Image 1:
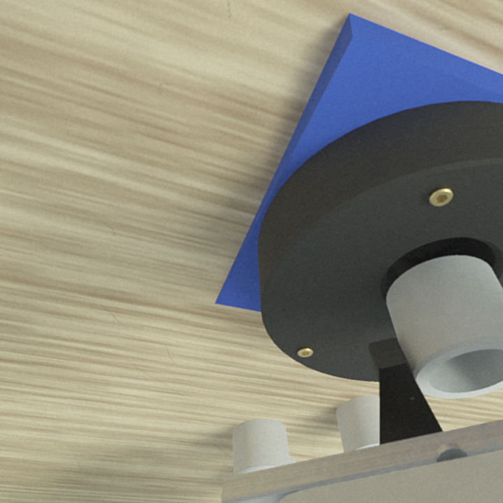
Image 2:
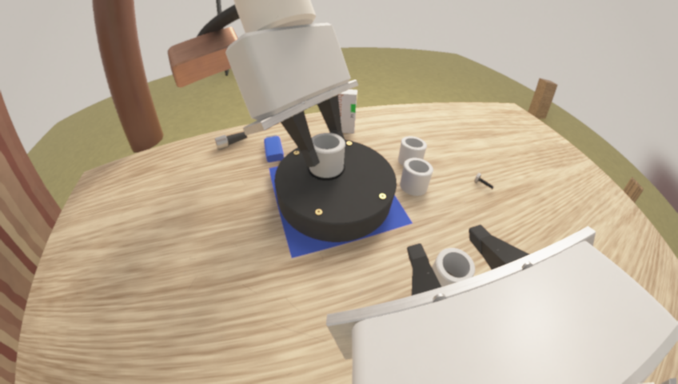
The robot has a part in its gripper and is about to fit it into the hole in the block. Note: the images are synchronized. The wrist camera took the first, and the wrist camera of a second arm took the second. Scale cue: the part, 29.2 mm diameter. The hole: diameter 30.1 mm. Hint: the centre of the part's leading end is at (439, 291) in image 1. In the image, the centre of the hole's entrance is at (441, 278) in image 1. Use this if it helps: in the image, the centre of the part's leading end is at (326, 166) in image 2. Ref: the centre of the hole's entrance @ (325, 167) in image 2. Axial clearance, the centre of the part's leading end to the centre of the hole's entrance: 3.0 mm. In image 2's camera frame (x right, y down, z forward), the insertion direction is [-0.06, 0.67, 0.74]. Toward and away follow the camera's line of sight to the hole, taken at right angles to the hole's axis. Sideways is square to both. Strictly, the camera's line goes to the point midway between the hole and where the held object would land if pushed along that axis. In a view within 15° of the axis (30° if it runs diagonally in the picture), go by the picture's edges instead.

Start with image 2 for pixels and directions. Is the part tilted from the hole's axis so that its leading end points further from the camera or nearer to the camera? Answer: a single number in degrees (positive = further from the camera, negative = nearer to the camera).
-2
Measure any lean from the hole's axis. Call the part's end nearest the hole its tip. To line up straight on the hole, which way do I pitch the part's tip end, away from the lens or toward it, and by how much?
Away from the lens, 2°
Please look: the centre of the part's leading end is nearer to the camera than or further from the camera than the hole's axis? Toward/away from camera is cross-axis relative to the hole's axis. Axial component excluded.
Nearer
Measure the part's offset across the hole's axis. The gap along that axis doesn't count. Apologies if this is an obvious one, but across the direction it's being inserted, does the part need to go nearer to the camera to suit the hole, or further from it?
further
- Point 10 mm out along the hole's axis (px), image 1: (452, 308)
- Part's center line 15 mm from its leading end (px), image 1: (458, 336)
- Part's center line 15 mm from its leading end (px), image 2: (326, 152)
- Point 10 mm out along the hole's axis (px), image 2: (325, 158)
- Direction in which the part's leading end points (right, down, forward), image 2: [-0.05, 0.69, 0.72]
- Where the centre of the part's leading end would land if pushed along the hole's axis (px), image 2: (326, 168)
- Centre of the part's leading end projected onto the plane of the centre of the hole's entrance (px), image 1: (435, 282)
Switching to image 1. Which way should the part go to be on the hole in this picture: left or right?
right
